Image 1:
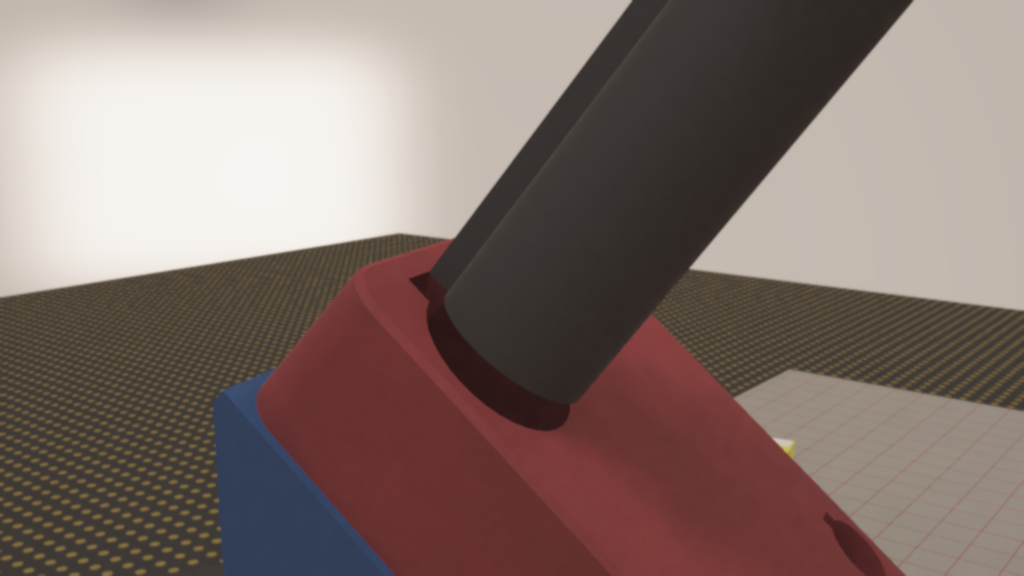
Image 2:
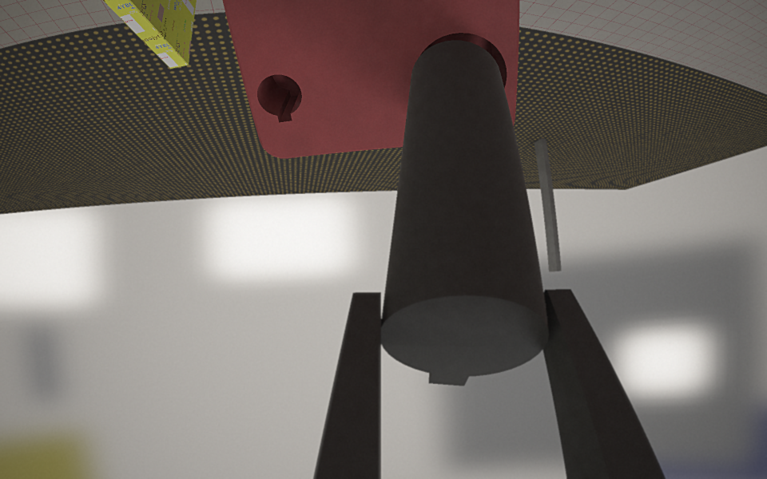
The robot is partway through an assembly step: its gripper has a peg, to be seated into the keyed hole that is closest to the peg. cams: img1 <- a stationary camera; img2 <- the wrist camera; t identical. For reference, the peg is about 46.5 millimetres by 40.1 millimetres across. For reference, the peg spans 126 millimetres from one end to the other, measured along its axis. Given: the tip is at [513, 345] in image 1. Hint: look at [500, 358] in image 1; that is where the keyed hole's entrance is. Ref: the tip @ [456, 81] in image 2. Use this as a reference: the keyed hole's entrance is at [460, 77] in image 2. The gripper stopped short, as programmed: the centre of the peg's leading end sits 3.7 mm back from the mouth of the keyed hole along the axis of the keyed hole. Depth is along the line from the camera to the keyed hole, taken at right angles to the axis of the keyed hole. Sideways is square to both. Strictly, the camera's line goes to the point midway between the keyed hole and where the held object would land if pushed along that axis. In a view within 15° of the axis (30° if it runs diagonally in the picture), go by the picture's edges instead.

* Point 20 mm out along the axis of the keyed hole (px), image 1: [554, 301]
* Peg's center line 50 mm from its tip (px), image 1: [646, 179]
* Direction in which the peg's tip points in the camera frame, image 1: [-0.59, 0.76, 0.28]
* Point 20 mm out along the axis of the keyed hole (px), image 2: [468, 95]
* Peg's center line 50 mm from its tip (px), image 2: [459, 146]
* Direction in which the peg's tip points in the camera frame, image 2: [0.10, -0.75, 0.66]
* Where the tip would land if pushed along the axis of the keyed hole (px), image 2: [455, 78]
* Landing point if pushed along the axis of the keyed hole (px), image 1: [504, 355]

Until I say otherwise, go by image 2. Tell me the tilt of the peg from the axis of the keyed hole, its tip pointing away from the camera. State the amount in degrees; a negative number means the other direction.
-3

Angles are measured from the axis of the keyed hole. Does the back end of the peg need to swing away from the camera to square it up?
No

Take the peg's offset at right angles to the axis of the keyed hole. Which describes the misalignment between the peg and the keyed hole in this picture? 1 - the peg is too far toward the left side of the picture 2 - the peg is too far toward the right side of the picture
1

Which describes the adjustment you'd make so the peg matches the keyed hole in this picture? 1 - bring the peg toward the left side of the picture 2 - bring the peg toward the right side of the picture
2

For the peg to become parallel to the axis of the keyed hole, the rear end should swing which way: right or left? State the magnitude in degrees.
Right, 8°

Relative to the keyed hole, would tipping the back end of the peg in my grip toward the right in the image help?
Yes

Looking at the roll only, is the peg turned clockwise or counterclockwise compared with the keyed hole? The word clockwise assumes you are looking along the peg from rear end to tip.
Clockwise

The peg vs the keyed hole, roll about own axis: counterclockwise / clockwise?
Clockwise

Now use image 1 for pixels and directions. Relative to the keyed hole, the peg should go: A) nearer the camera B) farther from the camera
A
